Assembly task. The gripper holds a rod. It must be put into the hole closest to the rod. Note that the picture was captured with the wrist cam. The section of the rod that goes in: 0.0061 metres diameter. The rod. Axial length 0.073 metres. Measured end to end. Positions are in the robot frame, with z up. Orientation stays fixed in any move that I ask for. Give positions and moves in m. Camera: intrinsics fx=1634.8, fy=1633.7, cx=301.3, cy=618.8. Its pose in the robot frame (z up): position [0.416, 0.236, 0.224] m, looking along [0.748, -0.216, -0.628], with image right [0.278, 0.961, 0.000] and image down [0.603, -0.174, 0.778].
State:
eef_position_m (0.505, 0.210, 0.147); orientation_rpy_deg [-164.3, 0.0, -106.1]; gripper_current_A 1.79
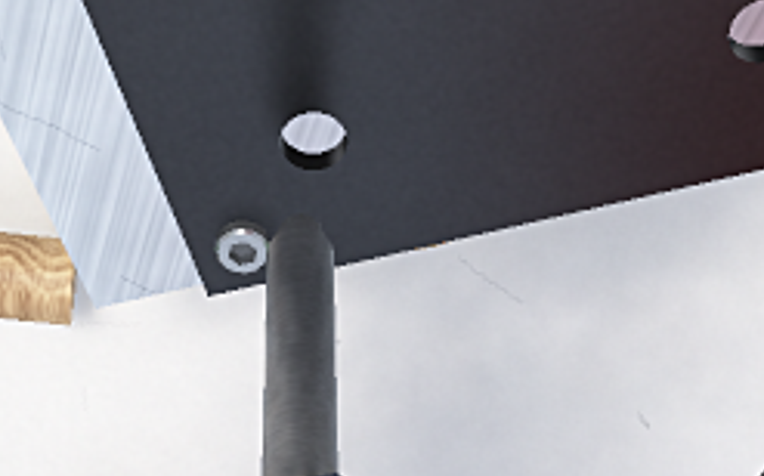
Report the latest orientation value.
[-164.3, 0.0, -106.1]
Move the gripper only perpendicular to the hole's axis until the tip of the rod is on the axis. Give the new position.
(0.502, 0.212, 0.147)
